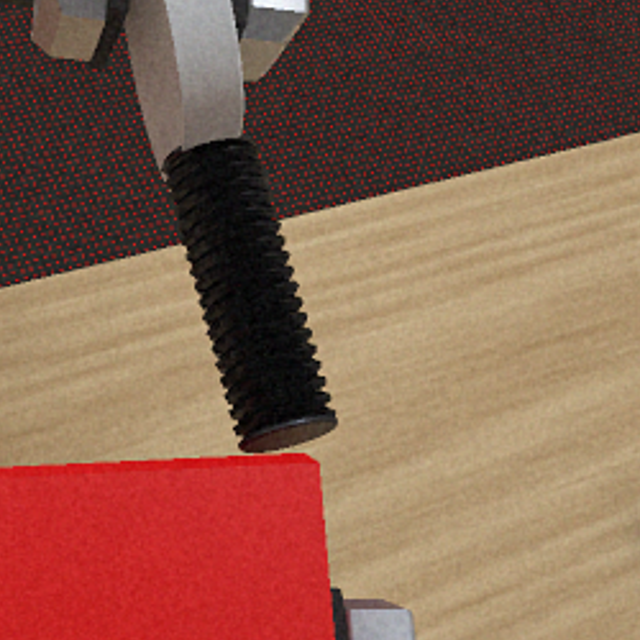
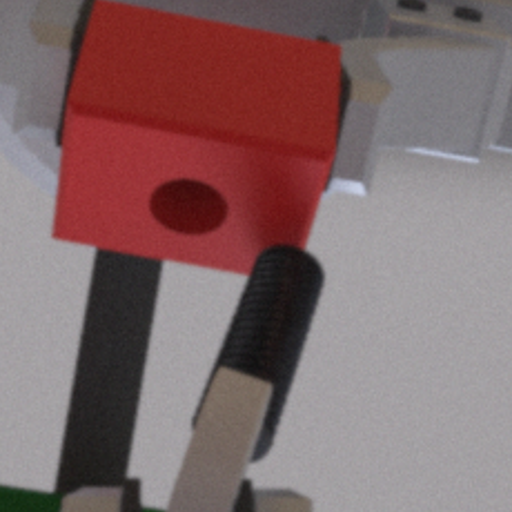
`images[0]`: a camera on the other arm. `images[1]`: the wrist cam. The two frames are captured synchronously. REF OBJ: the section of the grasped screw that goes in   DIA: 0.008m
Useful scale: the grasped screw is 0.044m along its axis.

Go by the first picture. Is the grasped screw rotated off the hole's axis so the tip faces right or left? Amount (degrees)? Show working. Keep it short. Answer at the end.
Tip at [289, 438]
30 mm back along its center line: [188, 83]
If it were straight, that would be at [259, 66]
The difference has a component of 71.0 px left
At about 12.41 px/mm, that's 71.0 / 12.41 = 5.7 mm
Its tail end leans asin(5.7 / 30) = 11° that way, so its tip points right
So: Right, 11°

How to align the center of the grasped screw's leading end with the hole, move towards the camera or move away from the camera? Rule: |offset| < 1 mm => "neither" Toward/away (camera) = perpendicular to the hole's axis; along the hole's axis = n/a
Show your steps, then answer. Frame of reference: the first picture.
The first picture: tip at [289, 438], hole at [129, 478]
The second picture: tip at [290, 270], hole at [188, 207]
Let g be the gap along the axis, d the offset away from the first picture's camera, and s the offset to the right in the first picture
s ≈ 12.3 mm
In the first picture it looks 2.3 mm out along the axis: 0.99 g - 0.14 d + 0.01 s = 2.3
In the second picture it looks 4.8 mm out along the axis: 0.72 g - 0.69 d + 0.08 s = 4.8
Solving: g = 1.7 mm, d = -3.8 mm
So: Away

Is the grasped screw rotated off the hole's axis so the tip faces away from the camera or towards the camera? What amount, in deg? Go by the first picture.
Towards, 2°

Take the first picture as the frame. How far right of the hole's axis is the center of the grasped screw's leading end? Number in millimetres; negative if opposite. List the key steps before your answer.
Tip at [289, 438], hole at [129, 478]
Gap along the axis ≈ 1.7 mm
Pushed straight in, it lands at [291, 461]
Its miss has a component of 162.7 px right
Scale that way ≈ 13.24 px/mm
Offset = 162.7 / 13.24 = 12.3 mm
So: 12.3

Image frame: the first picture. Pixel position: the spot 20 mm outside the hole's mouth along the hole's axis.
[116, 229]

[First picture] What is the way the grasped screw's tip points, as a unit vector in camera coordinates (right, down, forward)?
[0.24, 0.91, -0.34]

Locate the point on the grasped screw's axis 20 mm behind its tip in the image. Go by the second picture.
[240, 407]

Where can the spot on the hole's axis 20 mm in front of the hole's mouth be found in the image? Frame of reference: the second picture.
[163, 357]

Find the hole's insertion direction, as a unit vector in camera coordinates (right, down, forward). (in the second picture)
[0.11, -0.67, 0.73]

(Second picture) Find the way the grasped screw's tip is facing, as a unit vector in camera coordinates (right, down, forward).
[0.28, -0.58, 0.76]

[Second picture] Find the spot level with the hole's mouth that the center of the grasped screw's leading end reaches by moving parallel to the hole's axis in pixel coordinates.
[291, 258]
